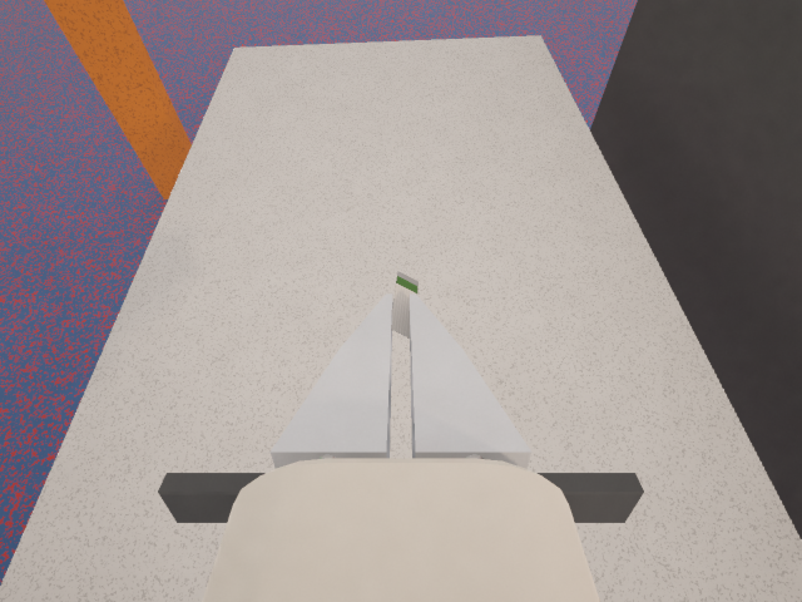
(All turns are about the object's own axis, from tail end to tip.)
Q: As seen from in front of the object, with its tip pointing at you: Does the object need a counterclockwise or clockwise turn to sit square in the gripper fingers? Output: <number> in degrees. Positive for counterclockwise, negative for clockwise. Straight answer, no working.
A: -30

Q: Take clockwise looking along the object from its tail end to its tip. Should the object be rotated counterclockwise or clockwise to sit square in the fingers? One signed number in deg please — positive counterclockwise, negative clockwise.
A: 30
